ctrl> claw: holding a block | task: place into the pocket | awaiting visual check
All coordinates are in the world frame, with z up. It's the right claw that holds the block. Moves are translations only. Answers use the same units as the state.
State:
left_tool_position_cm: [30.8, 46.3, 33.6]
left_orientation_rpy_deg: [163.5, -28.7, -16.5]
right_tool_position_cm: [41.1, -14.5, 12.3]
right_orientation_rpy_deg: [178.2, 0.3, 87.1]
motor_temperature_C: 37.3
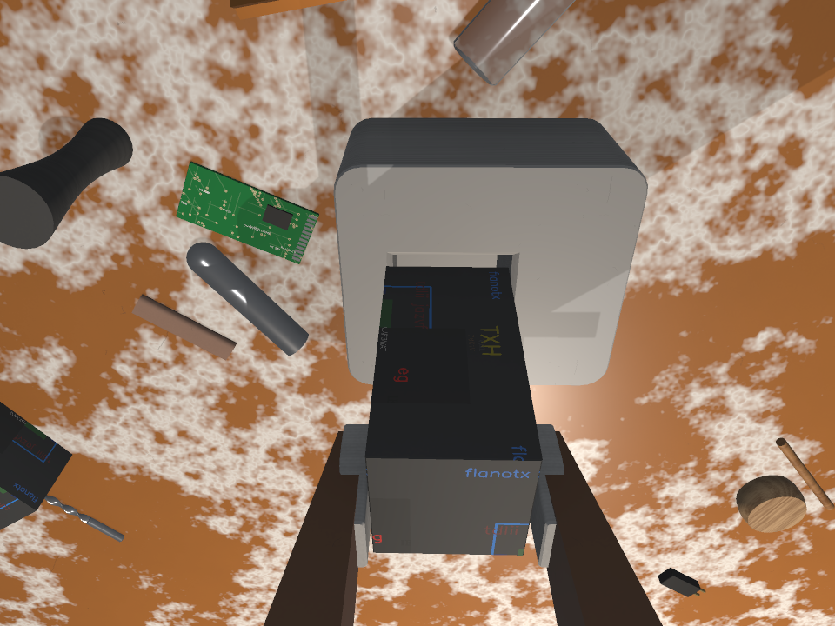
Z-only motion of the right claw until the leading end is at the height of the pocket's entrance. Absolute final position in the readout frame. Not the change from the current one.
[41.1, -14.5, 10.6]

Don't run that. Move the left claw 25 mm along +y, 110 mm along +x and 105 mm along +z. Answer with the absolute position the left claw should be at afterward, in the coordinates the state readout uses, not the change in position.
[41.8, 48.8, 44.1]
